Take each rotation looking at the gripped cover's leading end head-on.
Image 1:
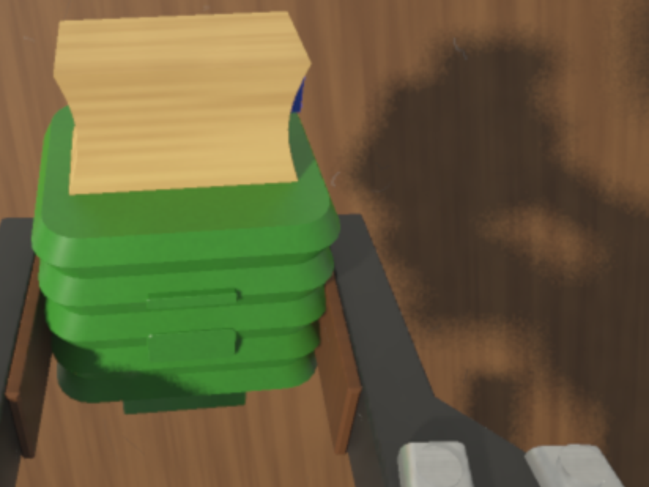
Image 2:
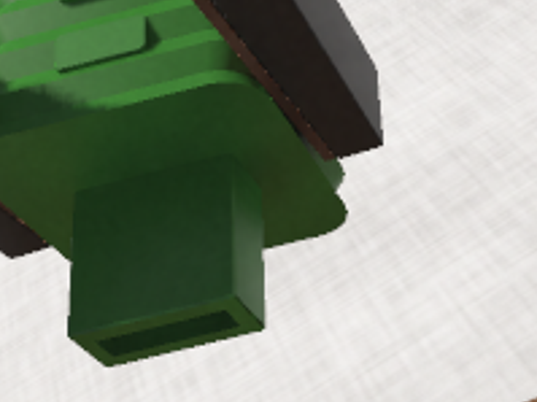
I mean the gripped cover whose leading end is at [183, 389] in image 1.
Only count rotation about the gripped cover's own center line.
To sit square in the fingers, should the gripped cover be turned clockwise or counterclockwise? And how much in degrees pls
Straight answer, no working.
4° counterclockwise
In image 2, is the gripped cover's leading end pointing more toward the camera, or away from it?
toward
